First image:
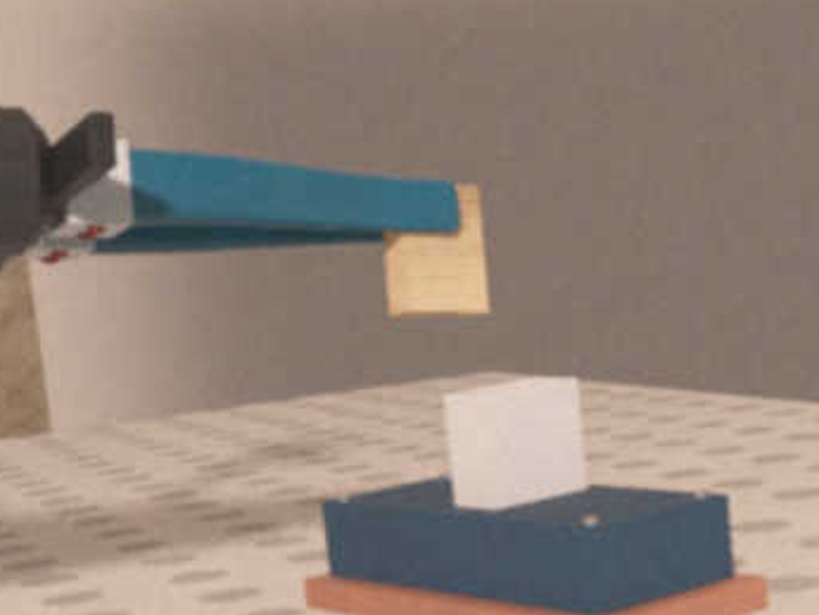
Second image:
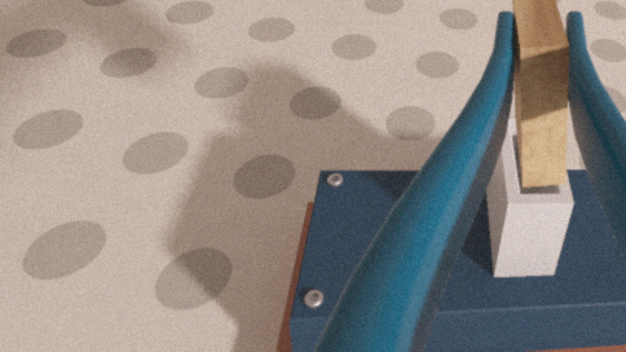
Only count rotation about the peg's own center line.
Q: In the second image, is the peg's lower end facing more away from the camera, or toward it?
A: Away

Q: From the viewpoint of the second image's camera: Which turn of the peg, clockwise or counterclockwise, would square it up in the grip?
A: Clockwise

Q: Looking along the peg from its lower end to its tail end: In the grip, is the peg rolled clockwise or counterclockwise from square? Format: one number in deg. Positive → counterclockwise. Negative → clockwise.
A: -6
